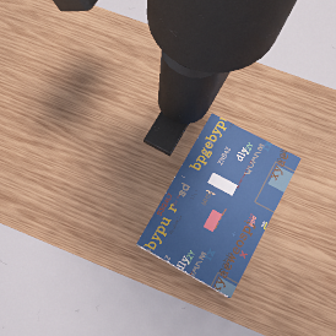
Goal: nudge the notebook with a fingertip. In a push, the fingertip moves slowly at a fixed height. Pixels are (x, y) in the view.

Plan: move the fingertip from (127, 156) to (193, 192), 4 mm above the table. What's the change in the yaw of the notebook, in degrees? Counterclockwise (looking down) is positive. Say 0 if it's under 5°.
0
